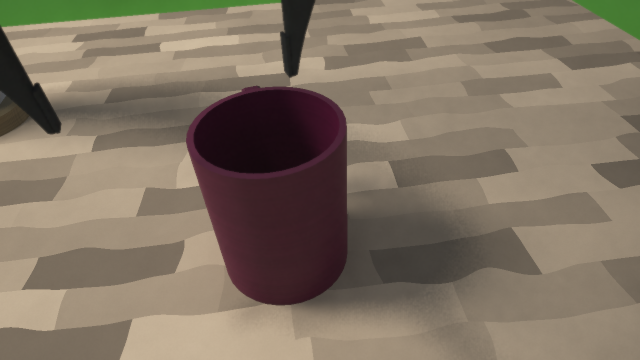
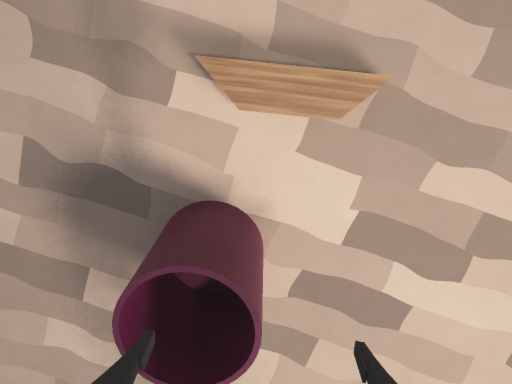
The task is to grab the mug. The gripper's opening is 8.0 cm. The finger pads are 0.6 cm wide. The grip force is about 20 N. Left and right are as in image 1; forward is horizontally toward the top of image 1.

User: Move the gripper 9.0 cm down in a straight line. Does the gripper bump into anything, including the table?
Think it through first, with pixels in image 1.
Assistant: Path of the gripper's tip: [181, 99] to [229, 255]
Height above the table: 14.0 cm to 5.0 cm
After 6.0 cm, a finger hits the mug at [316, 156].
Answer: Yes.
